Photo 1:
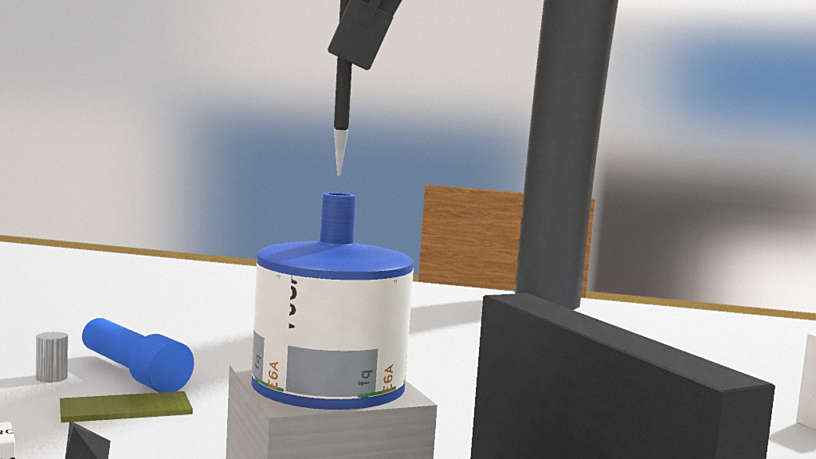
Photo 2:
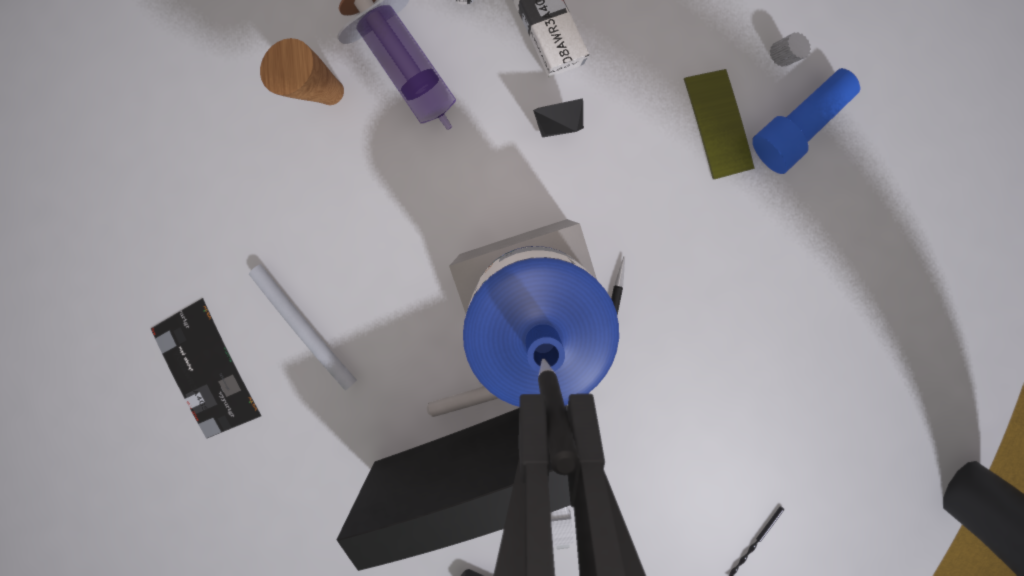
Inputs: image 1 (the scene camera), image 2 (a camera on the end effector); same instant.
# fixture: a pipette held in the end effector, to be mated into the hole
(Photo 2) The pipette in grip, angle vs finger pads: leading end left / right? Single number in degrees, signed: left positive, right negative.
0

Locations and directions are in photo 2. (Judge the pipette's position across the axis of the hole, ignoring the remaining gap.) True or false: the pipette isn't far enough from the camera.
True
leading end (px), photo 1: (338, 175)
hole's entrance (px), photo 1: (339, 194)
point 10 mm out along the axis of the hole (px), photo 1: (340, 167)
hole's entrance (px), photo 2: (546, 355)
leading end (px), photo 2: (543, 360)
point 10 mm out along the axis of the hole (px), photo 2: (548, 365)
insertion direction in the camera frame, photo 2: [-0.01, -0.17, 0.99]
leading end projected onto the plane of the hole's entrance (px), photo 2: (542, 353)
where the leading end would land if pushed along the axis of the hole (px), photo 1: (337, 194)
